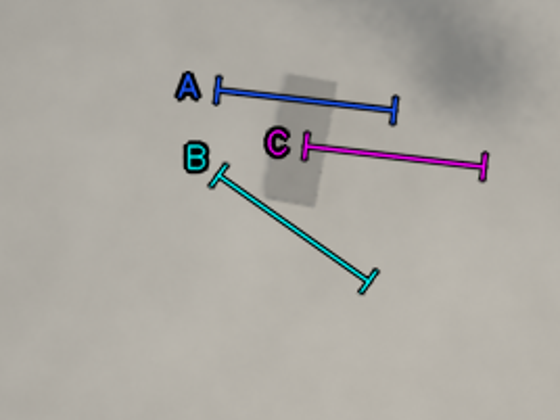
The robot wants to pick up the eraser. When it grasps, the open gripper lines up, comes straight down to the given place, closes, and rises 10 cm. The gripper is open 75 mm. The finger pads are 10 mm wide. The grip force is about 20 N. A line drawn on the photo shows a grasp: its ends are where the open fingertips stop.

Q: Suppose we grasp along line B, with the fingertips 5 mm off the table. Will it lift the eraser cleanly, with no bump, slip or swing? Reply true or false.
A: false
